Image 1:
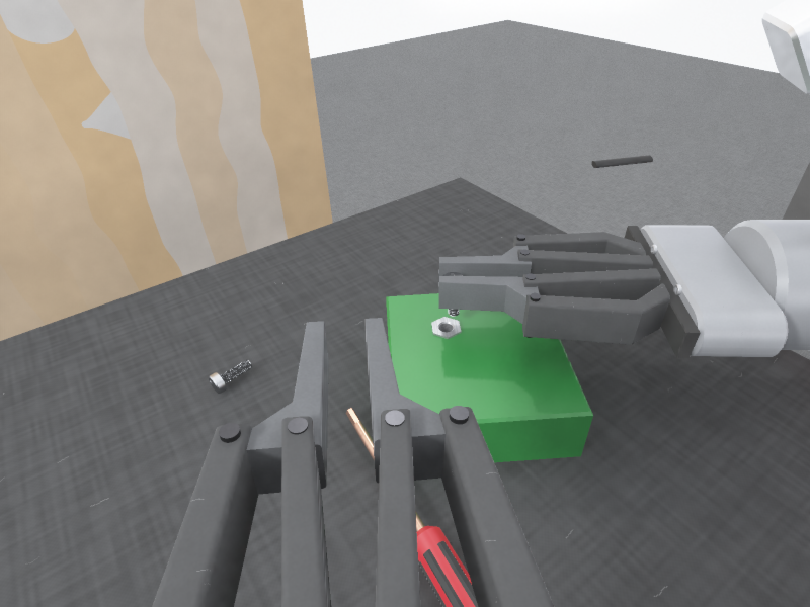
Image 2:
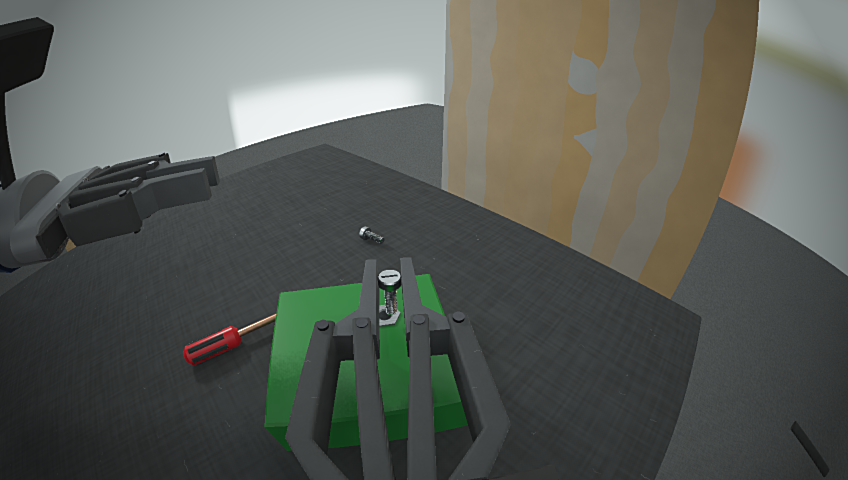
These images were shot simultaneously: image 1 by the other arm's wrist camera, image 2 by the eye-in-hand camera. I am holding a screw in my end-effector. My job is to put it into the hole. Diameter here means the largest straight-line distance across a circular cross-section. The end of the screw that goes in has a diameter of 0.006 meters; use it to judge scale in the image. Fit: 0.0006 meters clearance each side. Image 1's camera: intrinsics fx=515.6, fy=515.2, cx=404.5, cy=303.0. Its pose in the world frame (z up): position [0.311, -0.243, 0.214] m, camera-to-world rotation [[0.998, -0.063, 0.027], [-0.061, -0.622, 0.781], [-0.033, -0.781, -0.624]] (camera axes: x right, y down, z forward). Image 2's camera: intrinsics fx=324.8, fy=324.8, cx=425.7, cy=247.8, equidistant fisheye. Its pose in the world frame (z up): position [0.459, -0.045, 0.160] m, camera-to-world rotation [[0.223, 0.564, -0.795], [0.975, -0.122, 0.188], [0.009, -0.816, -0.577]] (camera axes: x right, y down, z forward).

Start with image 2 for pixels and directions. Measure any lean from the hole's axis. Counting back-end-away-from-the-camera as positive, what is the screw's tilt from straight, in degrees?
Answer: 2 degrees
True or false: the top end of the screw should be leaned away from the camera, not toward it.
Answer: False
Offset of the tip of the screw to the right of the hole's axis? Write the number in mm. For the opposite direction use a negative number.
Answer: 4
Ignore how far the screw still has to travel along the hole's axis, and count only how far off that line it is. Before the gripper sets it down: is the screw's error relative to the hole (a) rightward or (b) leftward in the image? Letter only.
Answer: a
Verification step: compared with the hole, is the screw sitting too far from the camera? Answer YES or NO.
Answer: NO
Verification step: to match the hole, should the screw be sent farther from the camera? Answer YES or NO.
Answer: YES
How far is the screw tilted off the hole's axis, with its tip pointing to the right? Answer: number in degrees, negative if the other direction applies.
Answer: -1
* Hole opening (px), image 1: (446, 326)
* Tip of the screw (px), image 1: (453, 313)
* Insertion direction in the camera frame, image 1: [0.03, 0.78, 0.62]
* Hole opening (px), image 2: (384, 314)
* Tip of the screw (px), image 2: (391, 311)
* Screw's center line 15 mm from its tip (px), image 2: (390, 288)
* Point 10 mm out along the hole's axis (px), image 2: (383, 301)
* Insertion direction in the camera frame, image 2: [-0.01, 0.82, 0.58]
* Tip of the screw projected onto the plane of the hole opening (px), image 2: (392, 319)
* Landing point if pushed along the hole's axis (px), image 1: (453, 322)
